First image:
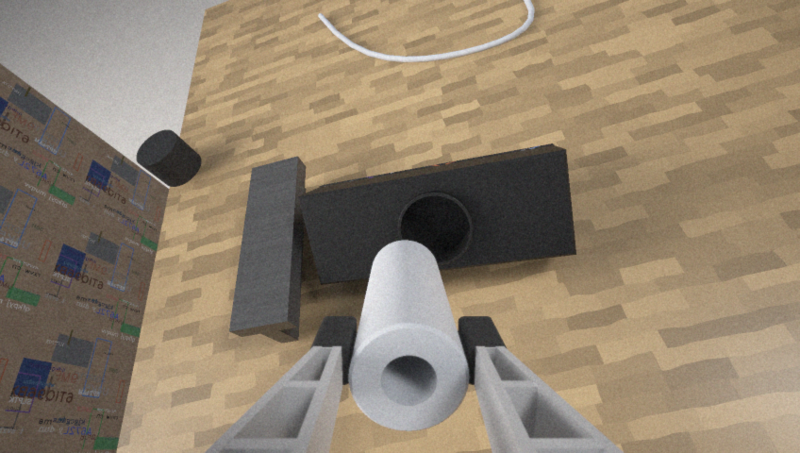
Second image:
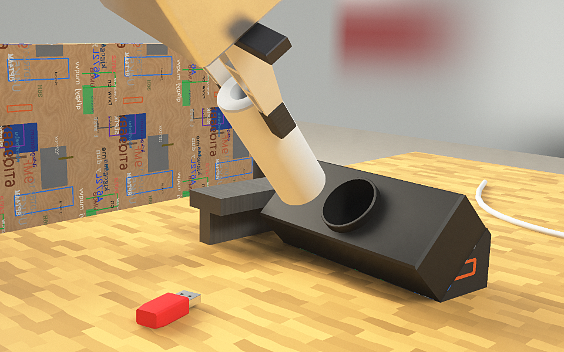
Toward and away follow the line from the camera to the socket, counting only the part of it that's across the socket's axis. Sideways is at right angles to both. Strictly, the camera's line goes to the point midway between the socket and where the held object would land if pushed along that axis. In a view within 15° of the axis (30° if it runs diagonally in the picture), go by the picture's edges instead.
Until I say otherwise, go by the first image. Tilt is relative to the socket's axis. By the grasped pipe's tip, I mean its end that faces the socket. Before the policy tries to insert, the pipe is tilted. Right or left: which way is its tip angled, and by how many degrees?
Left, 9 degrees
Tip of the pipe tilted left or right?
Left
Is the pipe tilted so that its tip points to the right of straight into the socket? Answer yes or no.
no
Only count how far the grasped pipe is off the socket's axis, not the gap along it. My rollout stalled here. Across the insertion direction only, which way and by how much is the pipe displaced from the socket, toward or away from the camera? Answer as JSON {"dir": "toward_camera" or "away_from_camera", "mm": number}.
{"dir": "away_from_camera", "mm": 16.2}
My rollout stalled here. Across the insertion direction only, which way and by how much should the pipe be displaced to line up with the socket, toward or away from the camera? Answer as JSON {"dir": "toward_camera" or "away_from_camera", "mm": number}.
{"dir": "toward_camera", "mm": 16.2}
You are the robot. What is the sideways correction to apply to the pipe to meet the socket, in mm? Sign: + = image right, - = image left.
+5.2 mm
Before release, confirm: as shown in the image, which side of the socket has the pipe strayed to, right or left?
Left
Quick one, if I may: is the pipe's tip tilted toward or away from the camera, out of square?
Away
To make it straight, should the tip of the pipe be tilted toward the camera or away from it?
The tip should be tilted 7° toward the camera.
